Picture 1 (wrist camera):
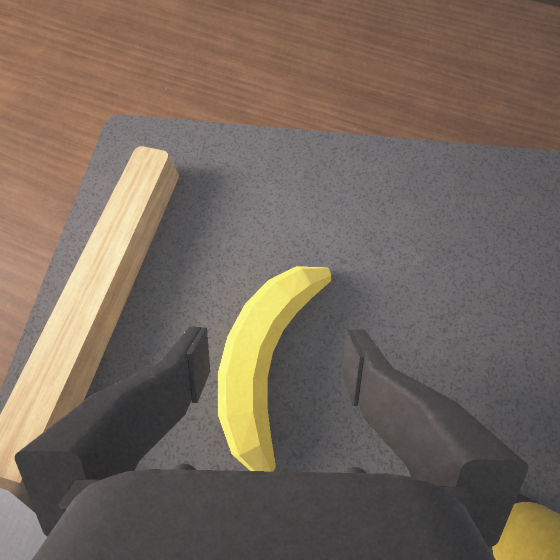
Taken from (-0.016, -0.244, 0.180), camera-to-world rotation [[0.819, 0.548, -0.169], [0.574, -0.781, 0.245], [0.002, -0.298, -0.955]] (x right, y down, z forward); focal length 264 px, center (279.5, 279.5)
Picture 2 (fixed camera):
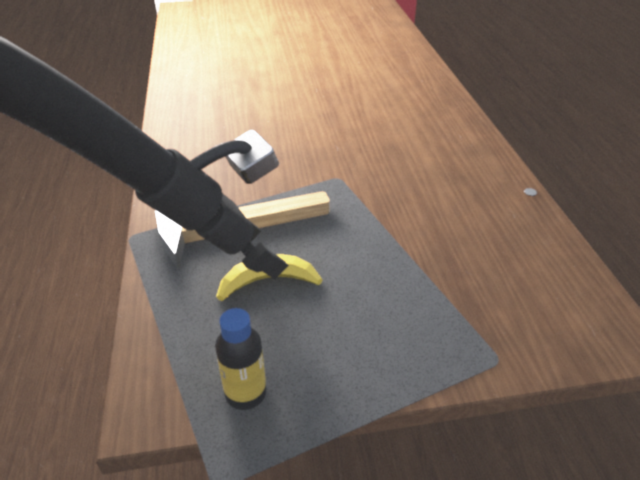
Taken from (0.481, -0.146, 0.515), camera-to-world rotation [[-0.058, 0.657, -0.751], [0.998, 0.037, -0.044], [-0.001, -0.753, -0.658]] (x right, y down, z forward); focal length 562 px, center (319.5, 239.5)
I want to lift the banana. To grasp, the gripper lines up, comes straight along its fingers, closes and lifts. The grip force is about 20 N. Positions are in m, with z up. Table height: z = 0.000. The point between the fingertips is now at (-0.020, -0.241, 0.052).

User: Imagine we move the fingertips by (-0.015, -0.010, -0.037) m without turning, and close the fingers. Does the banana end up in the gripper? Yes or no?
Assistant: Yes

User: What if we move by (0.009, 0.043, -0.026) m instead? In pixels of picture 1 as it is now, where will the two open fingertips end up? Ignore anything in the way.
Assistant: (277, 299) and (383, 301)

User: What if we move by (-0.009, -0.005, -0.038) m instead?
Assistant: (207, 350) and (311, 352)

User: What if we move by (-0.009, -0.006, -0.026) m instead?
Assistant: (201, 351) and (312, 353)

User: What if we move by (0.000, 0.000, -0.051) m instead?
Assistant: (228, 353) and (325, 355)

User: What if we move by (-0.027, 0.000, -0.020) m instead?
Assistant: (180, 322) and (293, 324)

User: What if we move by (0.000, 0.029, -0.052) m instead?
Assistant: (255, 316) and (348, 318)
